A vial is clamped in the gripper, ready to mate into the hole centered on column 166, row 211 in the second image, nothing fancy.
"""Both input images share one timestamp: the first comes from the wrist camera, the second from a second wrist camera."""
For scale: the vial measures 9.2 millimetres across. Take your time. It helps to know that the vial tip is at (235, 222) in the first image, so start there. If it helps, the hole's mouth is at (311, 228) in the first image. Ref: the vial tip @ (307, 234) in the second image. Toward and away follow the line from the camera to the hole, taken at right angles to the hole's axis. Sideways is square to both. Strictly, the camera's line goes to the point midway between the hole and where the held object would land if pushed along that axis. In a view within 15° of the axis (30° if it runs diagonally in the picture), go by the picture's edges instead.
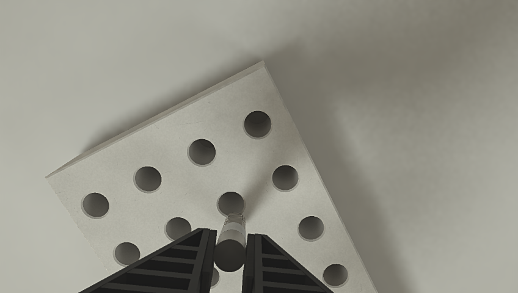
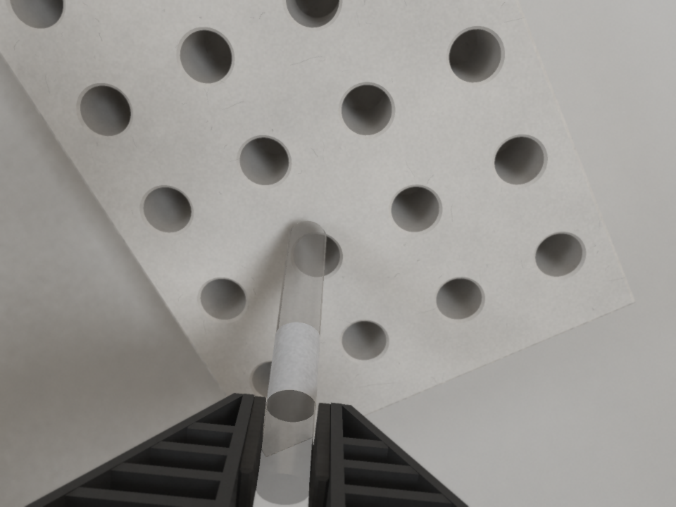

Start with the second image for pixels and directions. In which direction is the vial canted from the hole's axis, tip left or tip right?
left
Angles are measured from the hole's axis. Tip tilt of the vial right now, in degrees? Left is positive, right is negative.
+5°
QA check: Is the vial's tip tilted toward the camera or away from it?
The tip is tilted 16° toward the camera.
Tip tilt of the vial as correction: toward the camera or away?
As correction, the tip should be tilted 16° away from the camera.
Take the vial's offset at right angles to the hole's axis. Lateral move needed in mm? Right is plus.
-33.8 mm
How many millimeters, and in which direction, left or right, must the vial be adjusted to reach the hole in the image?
33.8 mm, left
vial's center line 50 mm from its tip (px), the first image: (231, 242)
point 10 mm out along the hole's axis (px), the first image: (314, 238)
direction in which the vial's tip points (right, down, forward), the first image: [-0.03, 0.05, 1.00]
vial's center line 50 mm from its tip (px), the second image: (292, 394)
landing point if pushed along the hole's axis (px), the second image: (308, 230)
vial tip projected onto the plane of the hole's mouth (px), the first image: (235, 219)
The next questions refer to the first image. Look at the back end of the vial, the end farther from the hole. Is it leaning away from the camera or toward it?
Toward it
